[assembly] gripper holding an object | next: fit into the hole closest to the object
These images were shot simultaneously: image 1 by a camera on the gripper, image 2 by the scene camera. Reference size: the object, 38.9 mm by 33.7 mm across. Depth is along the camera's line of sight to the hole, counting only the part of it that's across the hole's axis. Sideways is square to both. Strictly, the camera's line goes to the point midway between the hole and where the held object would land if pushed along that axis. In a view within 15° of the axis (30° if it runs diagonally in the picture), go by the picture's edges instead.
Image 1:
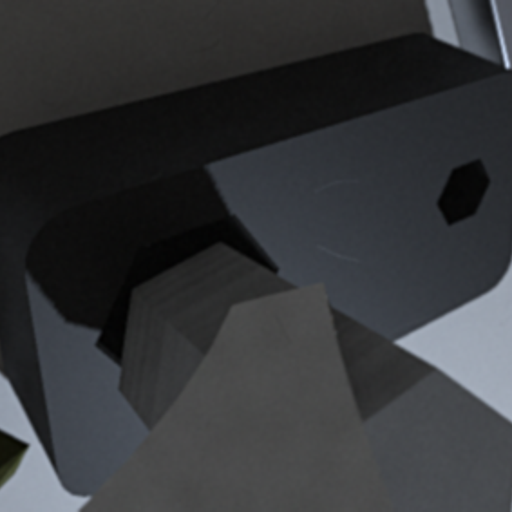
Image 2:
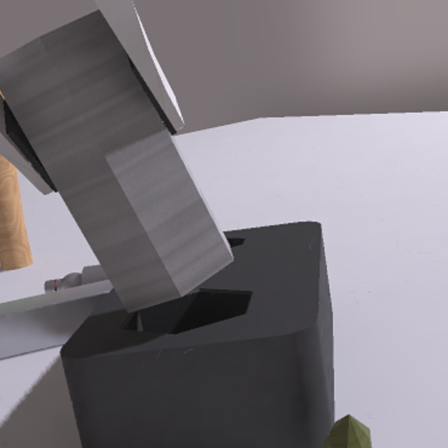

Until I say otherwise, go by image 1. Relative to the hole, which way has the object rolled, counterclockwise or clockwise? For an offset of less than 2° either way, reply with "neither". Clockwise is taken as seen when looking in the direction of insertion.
counterclockwise

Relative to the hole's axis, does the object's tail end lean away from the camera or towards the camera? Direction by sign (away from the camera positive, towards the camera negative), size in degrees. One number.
-17

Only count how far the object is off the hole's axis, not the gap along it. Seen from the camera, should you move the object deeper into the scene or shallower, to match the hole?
Deeper

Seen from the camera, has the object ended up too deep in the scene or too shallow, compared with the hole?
Too shallow

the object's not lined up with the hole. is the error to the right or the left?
to the left
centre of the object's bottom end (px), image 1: (206, 336)
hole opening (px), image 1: (193, 304)
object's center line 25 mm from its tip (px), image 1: (256, 379)
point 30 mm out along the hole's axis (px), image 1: (265, 384)
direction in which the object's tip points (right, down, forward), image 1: [-0.54, -0.05, 0.84]
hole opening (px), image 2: (188, 309)
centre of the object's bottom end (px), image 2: (180, 277)
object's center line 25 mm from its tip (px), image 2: (140, 203)
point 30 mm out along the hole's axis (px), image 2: (170, 212)
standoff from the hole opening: 11 mm
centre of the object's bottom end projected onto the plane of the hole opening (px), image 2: (187, 311)
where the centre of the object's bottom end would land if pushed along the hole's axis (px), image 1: (182, 308)

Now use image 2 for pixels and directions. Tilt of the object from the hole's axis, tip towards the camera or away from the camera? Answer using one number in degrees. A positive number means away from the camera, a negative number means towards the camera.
1
